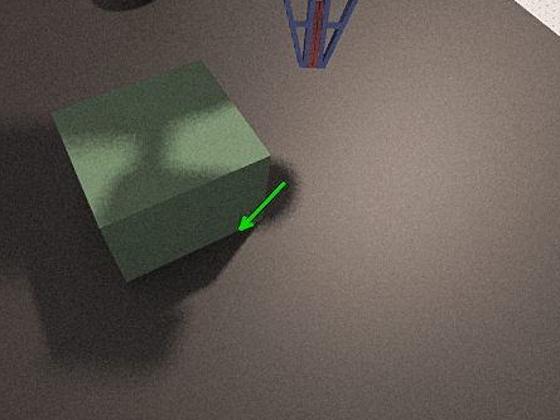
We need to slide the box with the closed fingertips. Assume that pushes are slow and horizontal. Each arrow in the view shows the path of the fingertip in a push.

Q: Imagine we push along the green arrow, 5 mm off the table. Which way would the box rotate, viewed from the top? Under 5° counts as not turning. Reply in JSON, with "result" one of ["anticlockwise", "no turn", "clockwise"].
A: {"result": "clockwise"}
